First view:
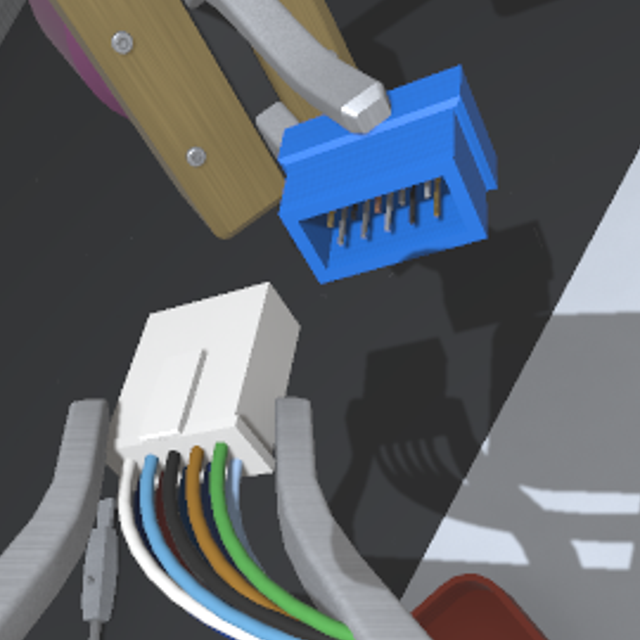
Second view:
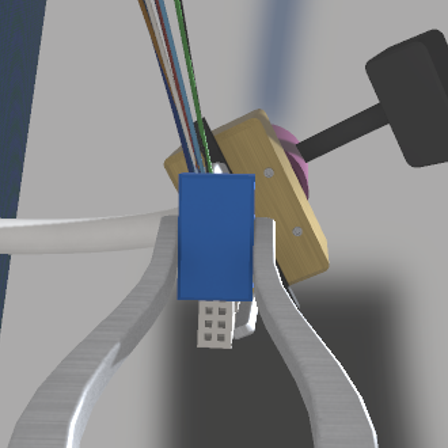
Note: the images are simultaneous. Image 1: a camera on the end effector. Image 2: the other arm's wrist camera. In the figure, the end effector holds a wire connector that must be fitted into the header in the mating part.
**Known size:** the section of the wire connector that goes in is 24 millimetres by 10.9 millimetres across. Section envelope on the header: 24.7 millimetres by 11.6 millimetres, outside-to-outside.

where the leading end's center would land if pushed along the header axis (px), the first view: (233, 280)
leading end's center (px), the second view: (215, 311)
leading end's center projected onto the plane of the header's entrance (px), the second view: (213, 320)

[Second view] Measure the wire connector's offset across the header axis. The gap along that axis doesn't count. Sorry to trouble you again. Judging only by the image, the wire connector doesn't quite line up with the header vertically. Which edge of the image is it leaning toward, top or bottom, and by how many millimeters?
Bottom, 29 mm
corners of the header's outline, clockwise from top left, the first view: (297, 221), (443, 175), (467, 231), (327, 271)
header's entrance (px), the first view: (381, 226)
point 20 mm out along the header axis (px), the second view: (225, 217)

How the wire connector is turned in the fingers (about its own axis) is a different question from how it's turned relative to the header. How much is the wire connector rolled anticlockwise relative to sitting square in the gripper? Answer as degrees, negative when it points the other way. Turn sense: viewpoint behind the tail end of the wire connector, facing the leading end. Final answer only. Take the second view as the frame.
+29
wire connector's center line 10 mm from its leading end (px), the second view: (217, 303)
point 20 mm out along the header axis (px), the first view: (373, 313)

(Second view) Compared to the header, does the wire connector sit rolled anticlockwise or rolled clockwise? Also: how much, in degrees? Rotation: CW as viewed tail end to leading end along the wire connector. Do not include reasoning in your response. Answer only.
1° anticlockwise

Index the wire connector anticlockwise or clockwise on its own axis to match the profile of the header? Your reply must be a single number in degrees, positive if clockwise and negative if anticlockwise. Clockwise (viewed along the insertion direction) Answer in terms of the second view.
+1

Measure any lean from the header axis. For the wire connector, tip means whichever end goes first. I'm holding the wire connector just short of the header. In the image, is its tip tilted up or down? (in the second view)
Up

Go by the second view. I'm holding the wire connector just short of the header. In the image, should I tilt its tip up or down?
Down
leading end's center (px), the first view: (224, 319)
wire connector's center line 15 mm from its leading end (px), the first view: (204, 386)
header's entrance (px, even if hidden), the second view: (221, 225)
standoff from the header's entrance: 10 mm
